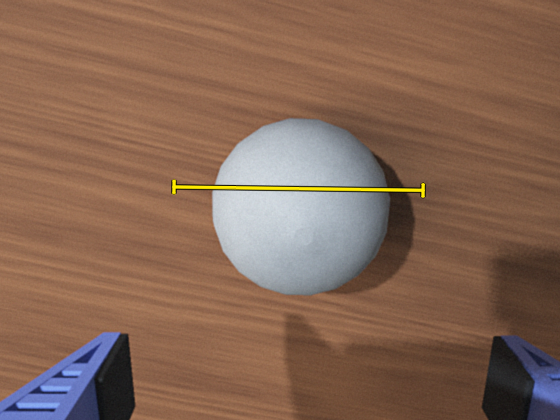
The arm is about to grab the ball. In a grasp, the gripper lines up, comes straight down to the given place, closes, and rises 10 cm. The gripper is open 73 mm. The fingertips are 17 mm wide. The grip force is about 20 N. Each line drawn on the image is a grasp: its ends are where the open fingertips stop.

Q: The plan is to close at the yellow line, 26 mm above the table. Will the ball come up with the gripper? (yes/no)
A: yes
